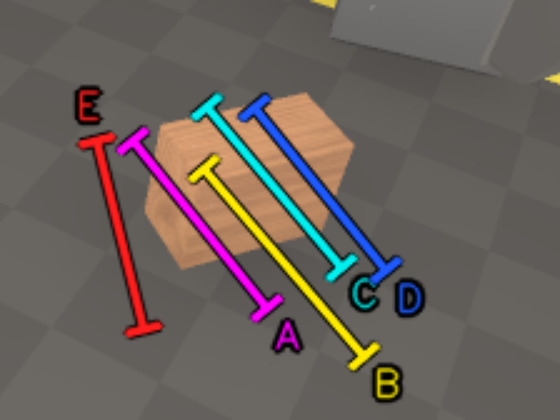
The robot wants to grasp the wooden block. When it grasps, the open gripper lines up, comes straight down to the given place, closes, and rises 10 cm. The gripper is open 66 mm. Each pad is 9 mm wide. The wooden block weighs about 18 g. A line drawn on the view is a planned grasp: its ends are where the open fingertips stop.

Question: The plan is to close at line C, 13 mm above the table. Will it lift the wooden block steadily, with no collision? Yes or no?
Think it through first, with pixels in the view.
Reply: Open fingertips: (206, 107) and (341, 267)
Way in: clear.
The fingers overlap it by 19 mm from their tips.
Width at the pads: 21 mm
Once gripped, the pads press on it head-on.
Weight: about 18 g
Center of mass: (244, 179), 8 mm horizontally from the middle of where it's gripped
The pads can hold that.
Answer: Yes
